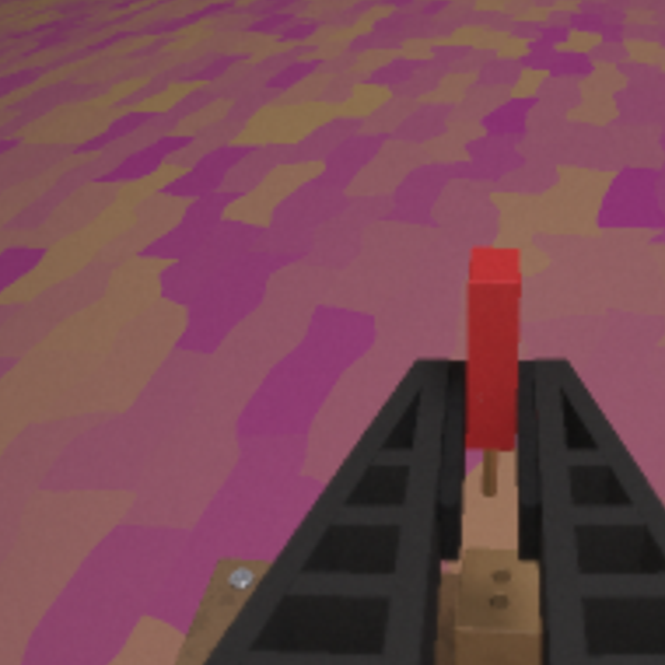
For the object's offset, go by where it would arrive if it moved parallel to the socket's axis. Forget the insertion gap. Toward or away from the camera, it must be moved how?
Toward the camera
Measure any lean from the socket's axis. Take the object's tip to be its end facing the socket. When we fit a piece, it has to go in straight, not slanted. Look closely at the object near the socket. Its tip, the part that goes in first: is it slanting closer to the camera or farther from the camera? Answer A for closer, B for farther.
A
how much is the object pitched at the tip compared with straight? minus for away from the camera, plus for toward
+3°
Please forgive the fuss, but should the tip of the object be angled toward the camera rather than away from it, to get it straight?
No
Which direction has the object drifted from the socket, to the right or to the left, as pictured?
It has drifted to the left.
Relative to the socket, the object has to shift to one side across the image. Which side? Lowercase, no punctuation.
right
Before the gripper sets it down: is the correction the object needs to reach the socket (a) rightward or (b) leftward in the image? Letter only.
a
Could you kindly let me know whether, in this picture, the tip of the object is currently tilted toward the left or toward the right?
The tip is tilted toward the left.
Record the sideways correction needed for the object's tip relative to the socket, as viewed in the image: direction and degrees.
Right, 2°
